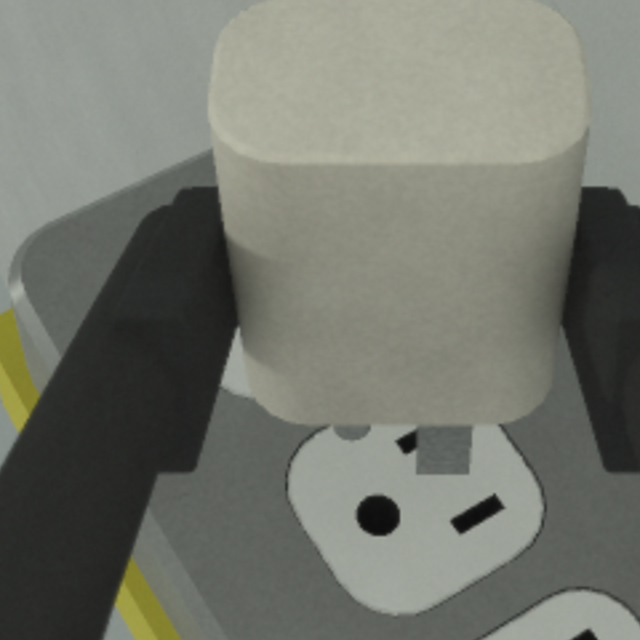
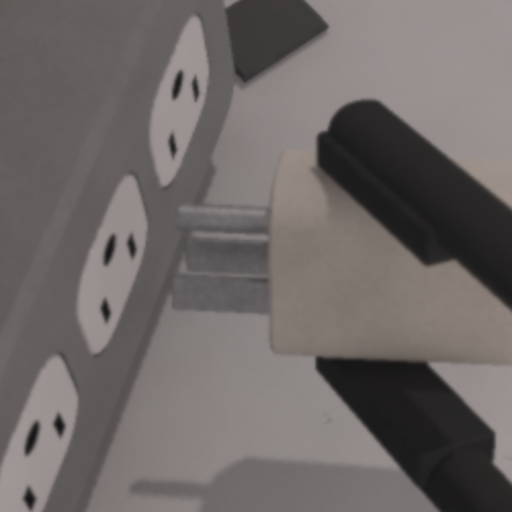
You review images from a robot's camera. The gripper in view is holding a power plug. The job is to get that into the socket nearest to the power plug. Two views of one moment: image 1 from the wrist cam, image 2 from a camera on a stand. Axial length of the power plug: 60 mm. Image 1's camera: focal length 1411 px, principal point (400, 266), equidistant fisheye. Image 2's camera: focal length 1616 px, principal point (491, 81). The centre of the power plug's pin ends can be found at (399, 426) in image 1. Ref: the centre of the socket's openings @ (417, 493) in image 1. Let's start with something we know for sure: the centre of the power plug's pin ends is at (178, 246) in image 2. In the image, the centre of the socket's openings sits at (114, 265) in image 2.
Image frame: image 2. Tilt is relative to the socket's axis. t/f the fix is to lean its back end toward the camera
true
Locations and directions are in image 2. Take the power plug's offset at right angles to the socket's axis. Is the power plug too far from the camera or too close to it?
Too far from the camera, by 2 mm.
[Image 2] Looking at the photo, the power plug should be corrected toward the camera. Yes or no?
Yes
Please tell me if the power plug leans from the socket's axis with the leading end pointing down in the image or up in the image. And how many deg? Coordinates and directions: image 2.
down, 10.9°
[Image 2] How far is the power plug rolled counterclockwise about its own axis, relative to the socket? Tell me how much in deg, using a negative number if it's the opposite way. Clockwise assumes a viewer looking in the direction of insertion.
-33.7
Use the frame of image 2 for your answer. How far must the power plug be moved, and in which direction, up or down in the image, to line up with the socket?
6 mm down
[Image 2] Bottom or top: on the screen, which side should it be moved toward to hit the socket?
bottom
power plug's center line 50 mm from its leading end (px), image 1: (399, 142)
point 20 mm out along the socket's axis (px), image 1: (441, 431)
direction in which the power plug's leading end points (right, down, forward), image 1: [0.00, 0.63, 0.78]
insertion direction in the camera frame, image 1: [-0.13, 0.50, 0.86]
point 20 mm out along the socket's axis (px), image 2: (226, 292)
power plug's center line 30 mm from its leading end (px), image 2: (352, 255)
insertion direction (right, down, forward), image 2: [-0.97, -0.22, 0.08]
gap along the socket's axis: 9 mm
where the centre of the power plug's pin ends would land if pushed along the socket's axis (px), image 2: (127, 234)
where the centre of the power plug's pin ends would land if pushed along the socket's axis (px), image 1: (390, 455)
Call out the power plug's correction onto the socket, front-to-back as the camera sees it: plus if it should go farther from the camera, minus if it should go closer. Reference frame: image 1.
-4 mm
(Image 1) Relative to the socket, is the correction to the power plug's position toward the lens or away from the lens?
Toward the lens
